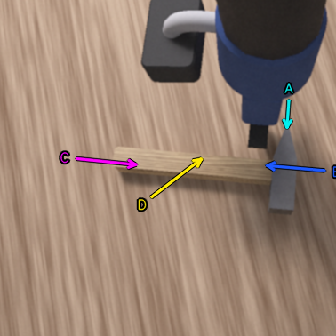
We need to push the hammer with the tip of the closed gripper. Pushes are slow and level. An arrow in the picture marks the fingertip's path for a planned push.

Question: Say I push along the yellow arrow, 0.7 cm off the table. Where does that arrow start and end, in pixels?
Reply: From [151, 196] to [201, 159]

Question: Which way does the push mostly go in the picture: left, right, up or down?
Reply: right

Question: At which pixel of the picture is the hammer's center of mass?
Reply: [273, 175]

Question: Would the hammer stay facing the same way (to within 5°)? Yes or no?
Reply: No
